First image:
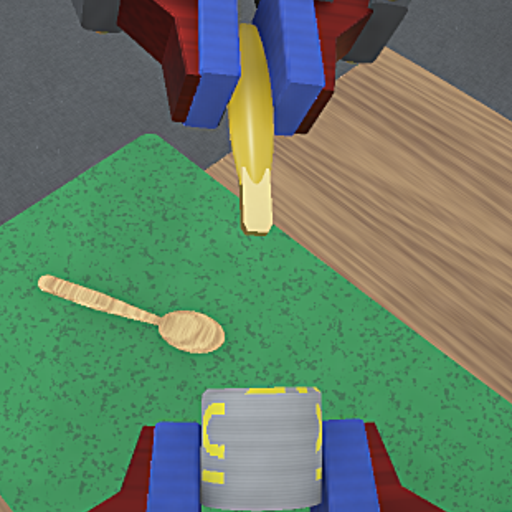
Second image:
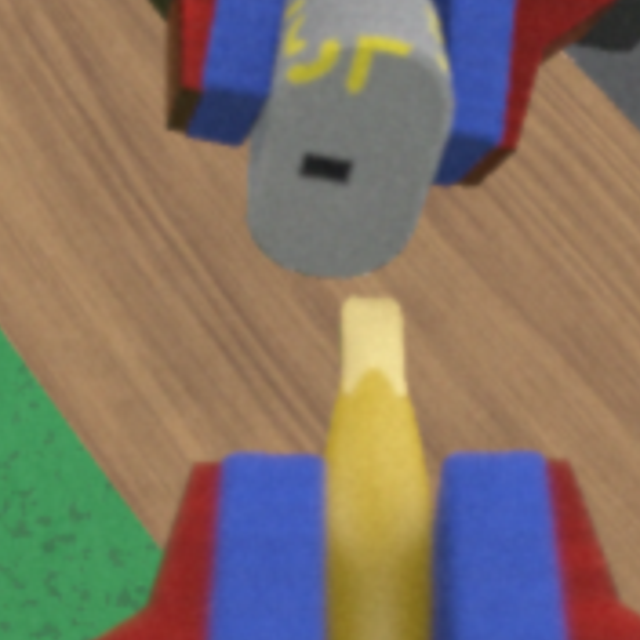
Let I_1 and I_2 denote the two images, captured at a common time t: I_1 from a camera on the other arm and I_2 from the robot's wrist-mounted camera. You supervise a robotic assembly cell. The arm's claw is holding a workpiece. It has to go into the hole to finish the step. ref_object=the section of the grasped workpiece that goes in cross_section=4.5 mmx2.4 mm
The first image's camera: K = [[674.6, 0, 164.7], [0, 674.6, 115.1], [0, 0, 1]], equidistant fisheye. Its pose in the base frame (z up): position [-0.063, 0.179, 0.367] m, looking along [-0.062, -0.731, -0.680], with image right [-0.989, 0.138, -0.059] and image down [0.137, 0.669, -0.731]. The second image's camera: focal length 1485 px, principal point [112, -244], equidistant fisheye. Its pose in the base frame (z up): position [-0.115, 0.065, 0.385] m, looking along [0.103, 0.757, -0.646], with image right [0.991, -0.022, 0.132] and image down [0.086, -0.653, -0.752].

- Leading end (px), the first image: [256, 233]
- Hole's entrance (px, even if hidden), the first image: [273, 389]
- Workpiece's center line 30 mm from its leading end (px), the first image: [248, 70]
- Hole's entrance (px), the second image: [326, 168]
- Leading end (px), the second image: [369, 305]
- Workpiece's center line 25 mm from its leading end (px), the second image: [376, 563]
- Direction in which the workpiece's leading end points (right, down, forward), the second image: [0.11, -0.41, 0.90]
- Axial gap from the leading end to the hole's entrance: 23.3 mm
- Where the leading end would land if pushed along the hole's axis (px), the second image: [357, 151]
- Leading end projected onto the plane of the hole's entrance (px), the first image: [258, 389]
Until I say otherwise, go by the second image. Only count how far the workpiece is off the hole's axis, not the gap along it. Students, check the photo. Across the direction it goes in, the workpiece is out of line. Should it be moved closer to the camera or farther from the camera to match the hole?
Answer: Farther
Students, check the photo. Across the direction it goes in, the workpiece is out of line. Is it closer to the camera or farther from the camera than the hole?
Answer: Closer
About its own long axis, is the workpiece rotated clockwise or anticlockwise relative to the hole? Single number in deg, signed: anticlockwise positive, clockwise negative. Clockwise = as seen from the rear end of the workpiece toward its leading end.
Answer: +10
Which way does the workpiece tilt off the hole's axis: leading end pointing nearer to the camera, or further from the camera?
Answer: Nearer
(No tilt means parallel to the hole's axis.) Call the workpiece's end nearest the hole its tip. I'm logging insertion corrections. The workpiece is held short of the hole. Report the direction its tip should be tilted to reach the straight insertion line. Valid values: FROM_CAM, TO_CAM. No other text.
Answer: FROM_CAM
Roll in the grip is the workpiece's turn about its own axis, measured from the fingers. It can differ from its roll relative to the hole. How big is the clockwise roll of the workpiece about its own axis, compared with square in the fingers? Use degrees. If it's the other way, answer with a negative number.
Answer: +3
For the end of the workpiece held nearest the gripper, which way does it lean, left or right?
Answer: left
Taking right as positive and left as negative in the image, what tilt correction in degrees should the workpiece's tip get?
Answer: -2°
